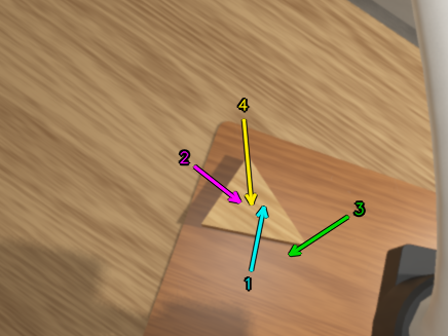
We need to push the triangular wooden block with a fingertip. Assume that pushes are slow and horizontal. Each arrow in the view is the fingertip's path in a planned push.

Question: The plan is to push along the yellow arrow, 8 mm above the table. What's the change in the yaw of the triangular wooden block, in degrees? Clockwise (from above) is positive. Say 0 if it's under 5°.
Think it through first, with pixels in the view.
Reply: The push goes from (244, 120) to (251, 203).
In the view, it goes mostly down.
The center of mass is at (251, 210).
The push's line passes through the center of mass.
Pushing down, through the center of mass, slides it with almost no turn.
Answer: 0
